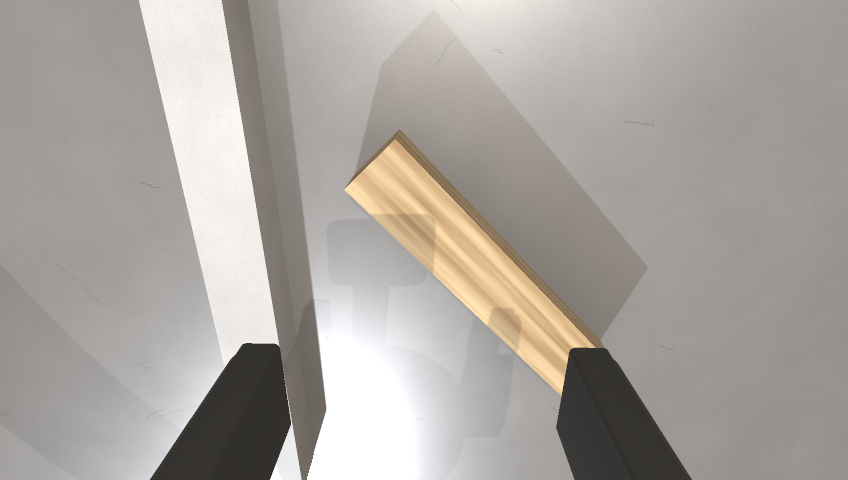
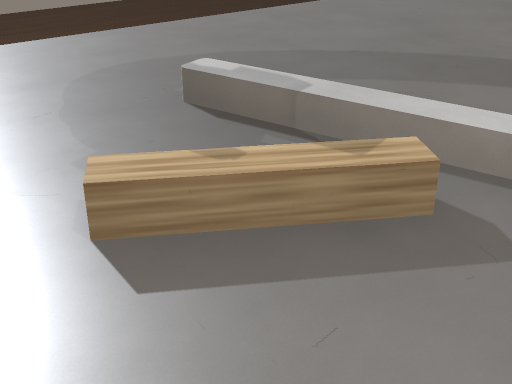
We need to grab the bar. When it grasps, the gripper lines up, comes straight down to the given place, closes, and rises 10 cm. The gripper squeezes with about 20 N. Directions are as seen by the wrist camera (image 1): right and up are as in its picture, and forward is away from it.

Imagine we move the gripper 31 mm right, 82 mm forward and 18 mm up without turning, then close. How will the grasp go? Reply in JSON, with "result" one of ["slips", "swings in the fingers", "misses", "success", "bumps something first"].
{"result": "success"}

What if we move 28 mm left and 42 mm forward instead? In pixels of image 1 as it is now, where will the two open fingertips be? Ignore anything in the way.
[244, 342] and [436, 344]

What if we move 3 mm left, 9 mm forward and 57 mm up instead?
[284, 148] and [537, 151]
